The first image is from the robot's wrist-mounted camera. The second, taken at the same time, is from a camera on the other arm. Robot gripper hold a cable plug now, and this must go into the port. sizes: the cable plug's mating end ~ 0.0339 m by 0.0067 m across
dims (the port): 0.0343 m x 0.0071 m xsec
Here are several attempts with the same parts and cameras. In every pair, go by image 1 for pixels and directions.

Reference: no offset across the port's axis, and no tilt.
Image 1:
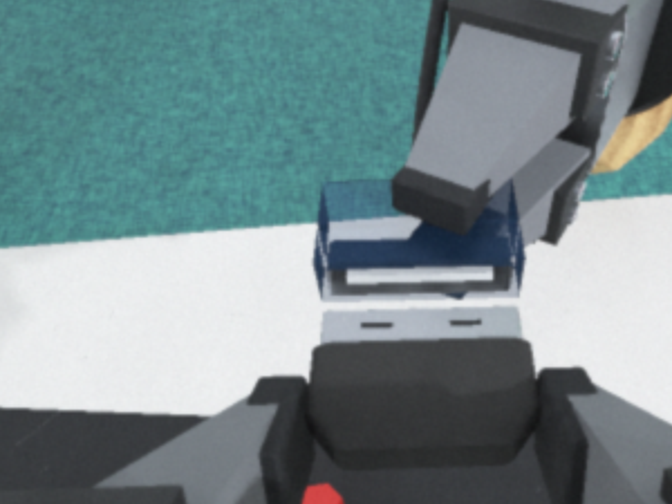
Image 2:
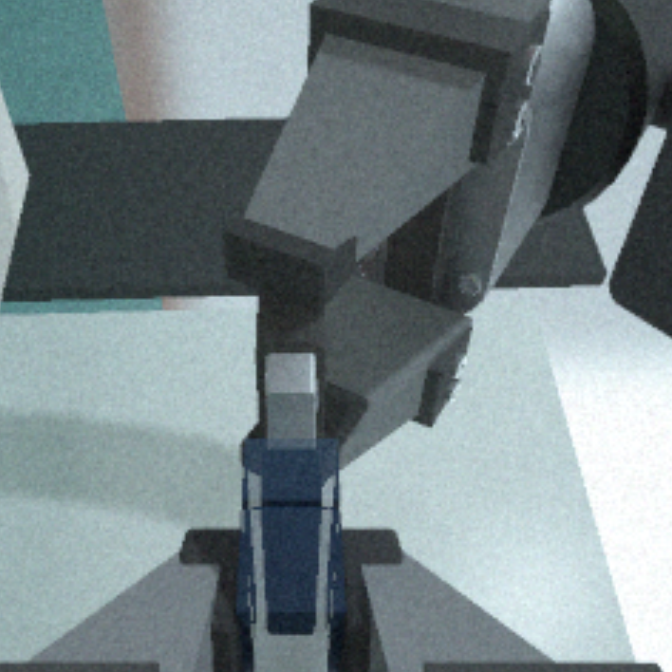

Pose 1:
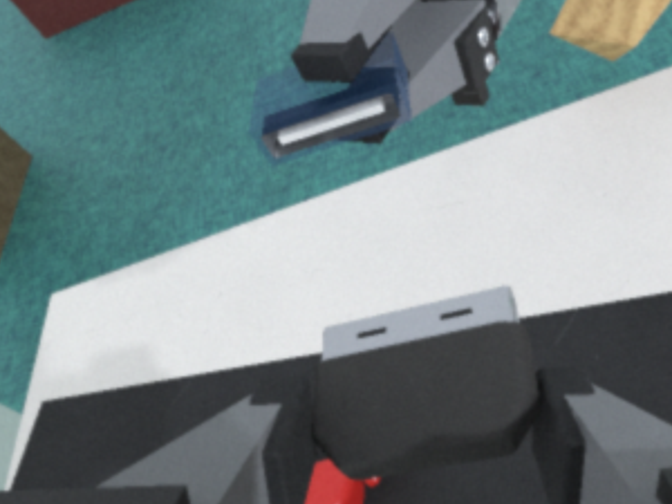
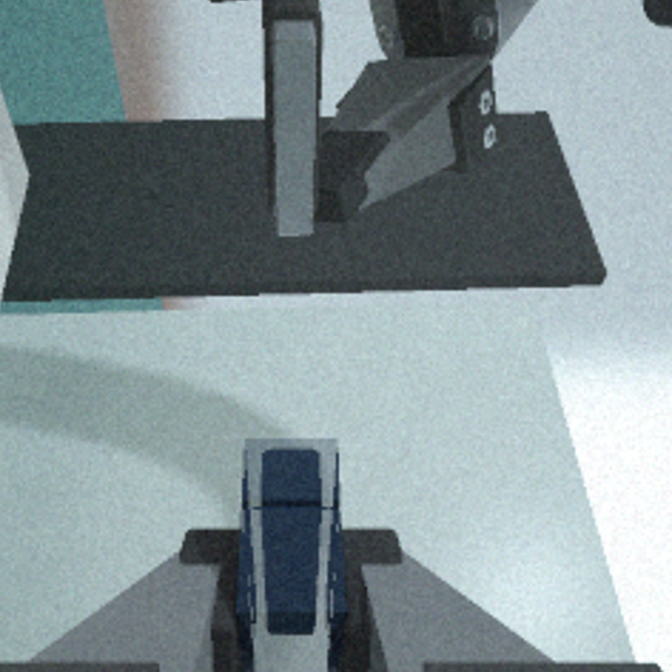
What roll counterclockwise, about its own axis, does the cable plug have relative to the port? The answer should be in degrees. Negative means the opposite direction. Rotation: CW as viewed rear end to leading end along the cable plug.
0
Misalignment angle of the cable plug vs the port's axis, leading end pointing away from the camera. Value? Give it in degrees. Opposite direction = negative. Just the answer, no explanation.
-2

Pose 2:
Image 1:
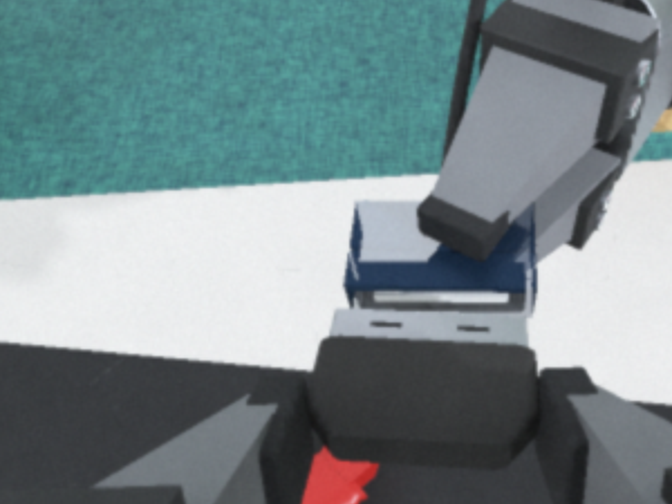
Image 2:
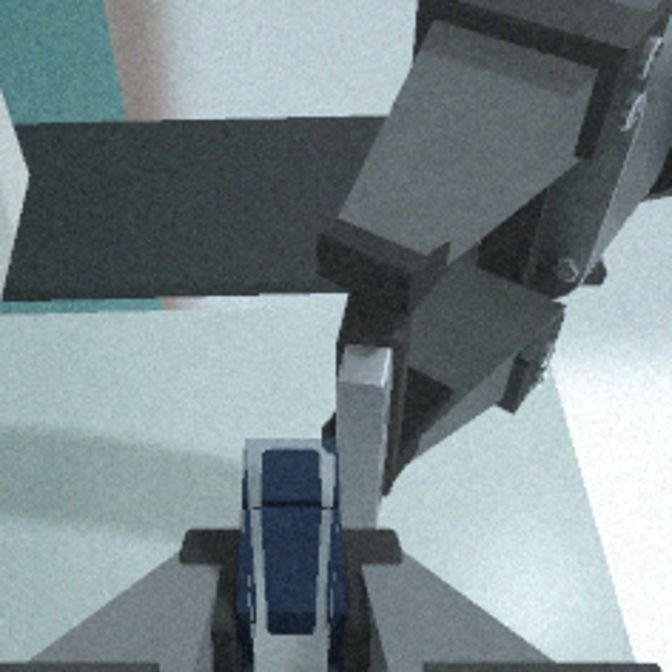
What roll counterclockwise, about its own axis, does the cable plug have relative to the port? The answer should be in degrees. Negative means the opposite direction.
-3
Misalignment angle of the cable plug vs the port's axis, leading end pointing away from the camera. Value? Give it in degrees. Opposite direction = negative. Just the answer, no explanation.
12

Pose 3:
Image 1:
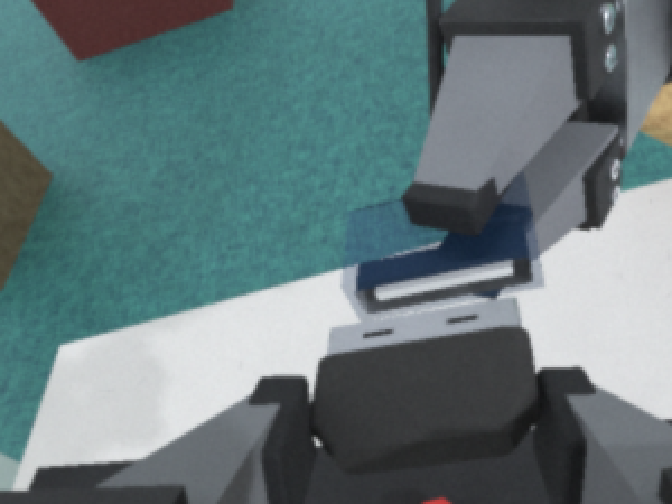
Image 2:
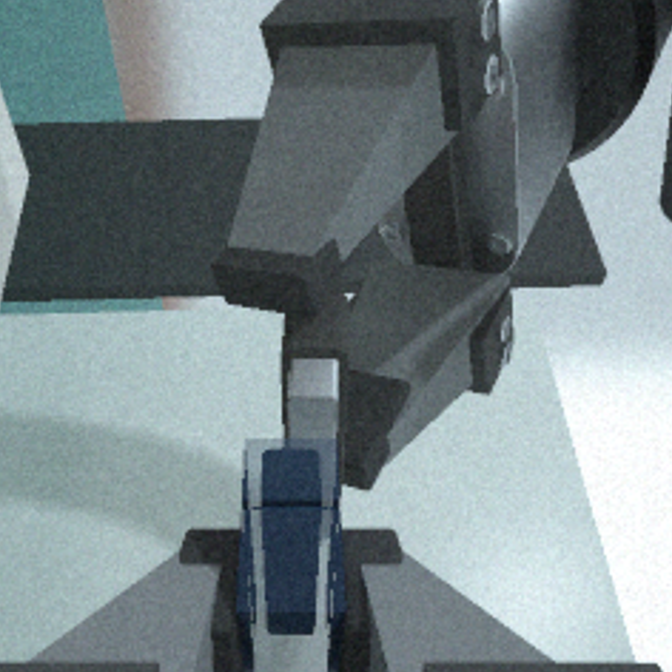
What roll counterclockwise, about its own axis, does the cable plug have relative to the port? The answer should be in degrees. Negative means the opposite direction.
-1
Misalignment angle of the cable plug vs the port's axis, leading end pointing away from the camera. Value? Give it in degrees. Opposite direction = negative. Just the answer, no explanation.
3

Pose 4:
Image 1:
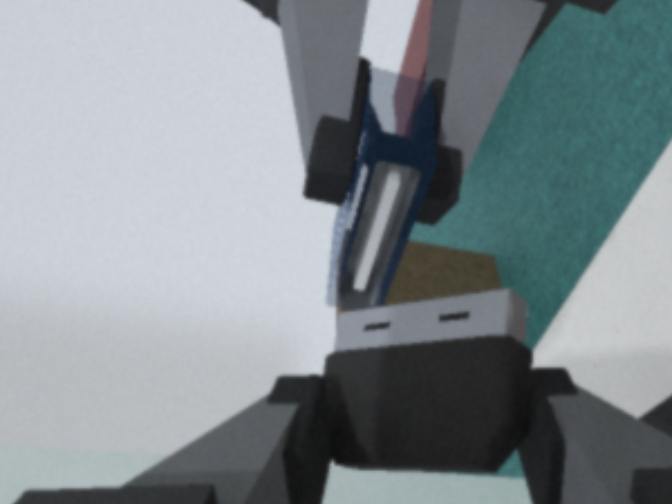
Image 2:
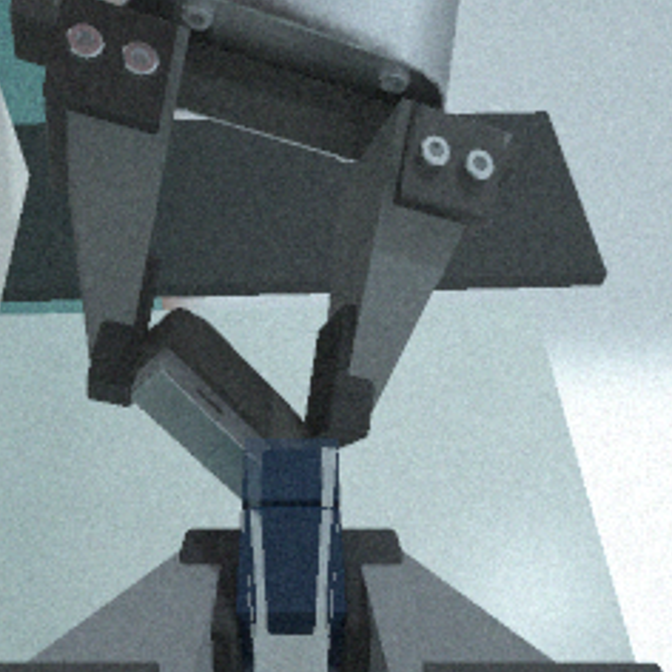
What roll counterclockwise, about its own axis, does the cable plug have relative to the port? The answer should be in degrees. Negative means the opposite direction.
-41
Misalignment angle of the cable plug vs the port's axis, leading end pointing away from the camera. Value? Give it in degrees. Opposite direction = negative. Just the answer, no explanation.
-19

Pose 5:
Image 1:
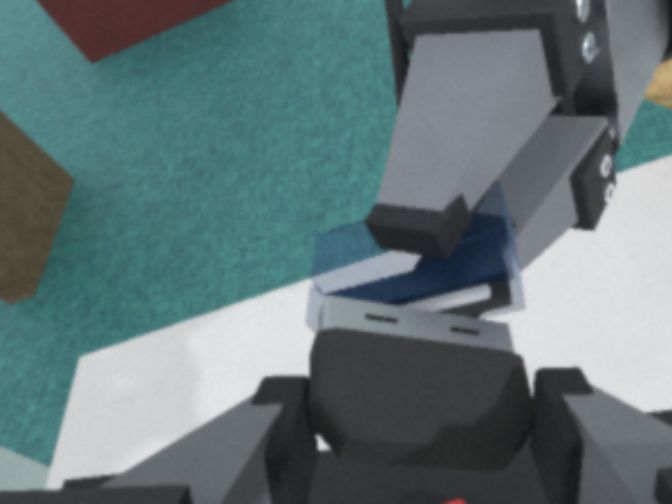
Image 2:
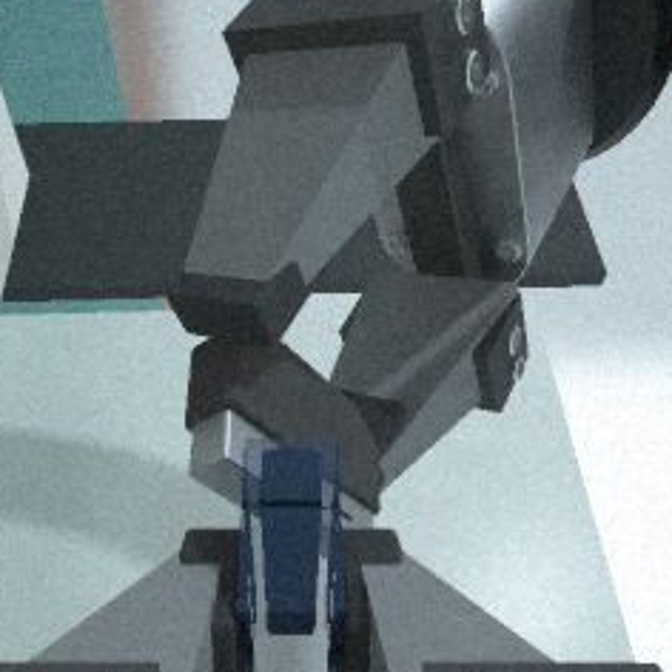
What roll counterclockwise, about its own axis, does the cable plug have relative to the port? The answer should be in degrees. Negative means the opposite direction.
-38
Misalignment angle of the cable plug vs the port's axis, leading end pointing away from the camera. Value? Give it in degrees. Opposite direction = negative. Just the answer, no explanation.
2
